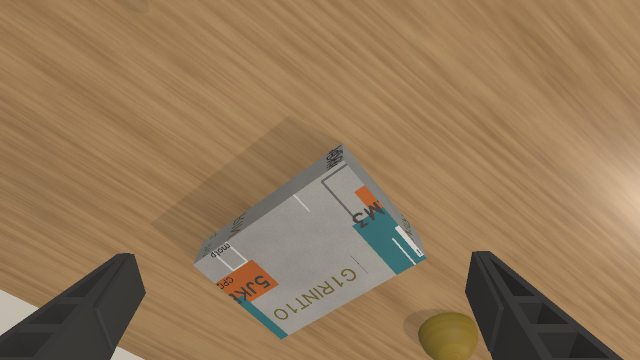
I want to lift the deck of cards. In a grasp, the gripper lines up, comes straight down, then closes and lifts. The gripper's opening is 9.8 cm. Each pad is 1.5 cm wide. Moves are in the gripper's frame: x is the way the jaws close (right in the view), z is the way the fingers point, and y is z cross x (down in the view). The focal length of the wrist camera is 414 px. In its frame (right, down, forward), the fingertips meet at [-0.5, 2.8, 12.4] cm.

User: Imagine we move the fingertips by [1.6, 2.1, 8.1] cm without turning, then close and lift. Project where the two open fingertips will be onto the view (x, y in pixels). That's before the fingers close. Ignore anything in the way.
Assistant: [247, 195] and [446, 193]

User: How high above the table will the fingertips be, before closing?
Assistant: 0.7 cm

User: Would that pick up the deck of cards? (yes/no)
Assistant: no

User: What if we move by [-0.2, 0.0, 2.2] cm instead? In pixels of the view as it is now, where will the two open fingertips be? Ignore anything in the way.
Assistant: [160, 230] and [443, 228]

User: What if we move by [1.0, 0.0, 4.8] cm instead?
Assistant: [213, 193] and [458, 190]
